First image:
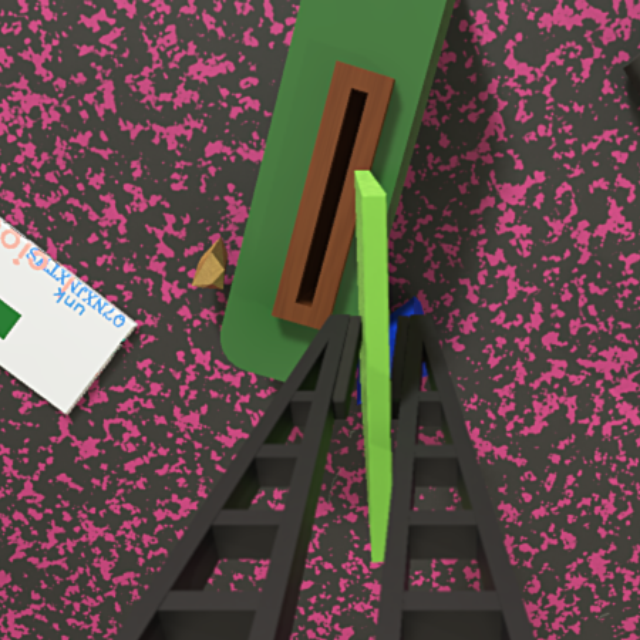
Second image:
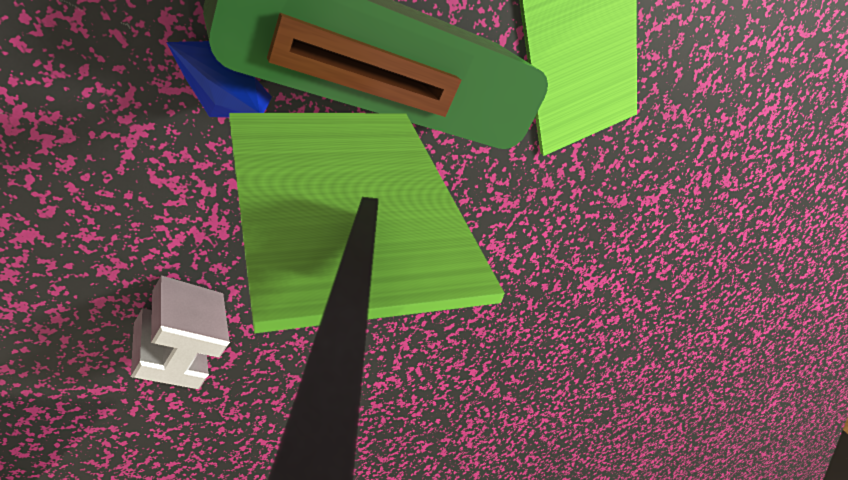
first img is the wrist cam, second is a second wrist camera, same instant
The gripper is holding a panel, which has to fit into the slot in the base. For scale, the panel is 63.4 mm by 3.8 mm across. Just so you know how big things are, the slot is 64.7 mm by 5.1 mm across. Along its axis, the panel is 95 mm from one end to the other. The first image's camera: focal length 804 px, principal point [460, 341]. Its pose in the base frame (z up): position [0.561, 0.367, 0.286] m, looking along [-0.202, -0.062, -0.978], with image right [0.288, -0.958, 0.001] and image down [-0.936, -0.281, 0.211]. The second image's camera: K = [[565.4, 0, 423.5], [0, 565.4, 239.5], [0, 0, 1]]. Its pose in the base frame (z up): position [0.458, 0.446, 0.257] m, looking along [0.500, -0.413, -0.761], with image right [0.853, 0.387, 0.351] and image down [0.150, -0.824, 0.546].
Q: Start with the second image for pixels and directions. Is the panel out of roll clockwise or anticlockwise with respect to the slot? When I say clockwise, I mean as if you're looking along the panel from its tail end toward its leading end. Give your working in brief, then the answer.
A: Across its leading end, its midline runs from [229, 117] to [405, 117]
Matched to the slot, that would run from [232, 93] to [398, 138]
So it's rolled about 17° anticlockwise
Final answer: anticlockwise
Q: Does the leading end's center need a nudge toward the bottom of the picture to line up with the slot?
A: no
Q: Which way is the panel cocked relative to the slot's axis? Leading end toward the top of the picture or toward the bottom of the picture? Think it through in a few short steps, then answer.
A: Leading end at [321, 117]
50 mm back along its center line: [350, 201]
If it were straight, that would be at [358, 182]
The difference has a component of 19.1 px toward the bottom of the picture
At about 2.9 px/mm, that's 19.1 / 2.9 = 6.6 mm
Its tail end leans asin(6.6 / 50) = 8° that way, so its leading end points toward the top of the picture
Final answer: up
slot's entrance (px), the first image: [330, 200]
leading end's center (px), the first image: [364, 287]
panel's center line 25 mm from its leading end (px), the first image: [367, 305]
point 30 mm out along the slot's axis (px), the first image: [312, 205]
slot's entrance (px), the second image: [372, 71]
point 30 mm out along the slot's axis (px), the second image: [396, 99]
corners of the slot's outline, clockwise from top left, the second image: [293, 38], [444, 89], [439, 100], [289, 51]
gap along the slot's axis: 17.3 mm
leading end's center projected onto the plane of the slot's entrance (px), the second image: [312, 100]
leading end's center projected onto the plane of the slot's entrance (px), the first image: [371, 278]
